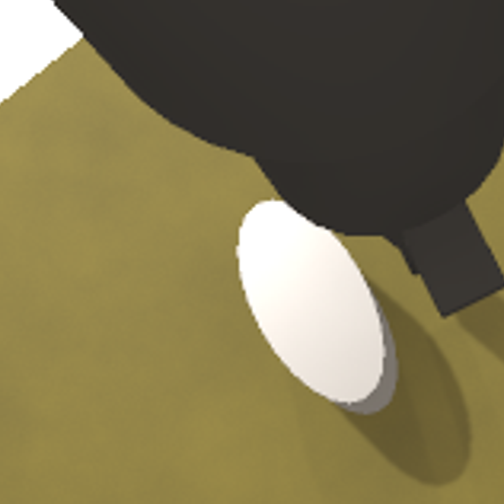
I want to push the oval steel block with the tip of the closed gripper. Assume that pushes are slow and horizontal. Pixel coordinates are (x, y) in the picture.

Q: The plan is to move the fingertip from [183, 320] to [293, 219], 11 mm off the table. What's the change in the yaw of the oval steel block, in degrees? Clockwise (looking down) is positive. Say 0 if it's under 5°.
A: 31
